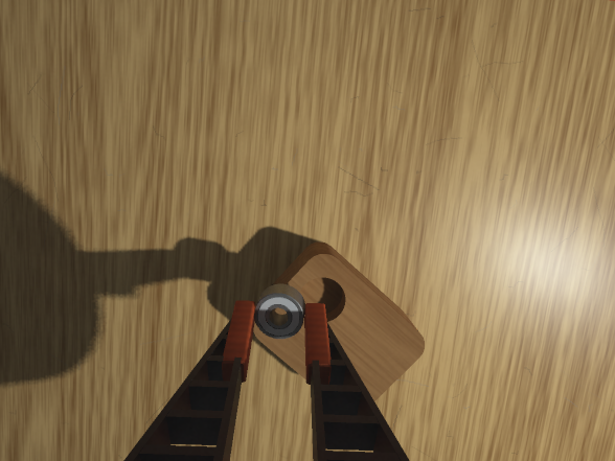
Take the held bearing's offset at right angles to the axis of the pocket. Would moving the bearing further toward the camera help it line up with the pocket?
No

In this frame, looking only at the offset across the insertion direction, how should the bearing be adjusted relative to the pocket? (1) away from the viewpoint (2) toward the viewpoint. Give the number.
1

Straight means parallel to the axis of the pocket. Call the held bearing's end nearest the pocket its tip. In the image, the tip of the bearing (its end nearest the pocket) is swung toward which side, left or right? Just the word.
right

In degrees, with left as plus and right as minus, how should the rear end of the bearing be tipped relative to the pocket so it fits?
-6°

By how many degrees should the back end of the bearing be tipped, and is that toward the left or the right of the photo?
6°, toward the right.

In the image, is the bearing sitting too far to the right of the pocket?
No
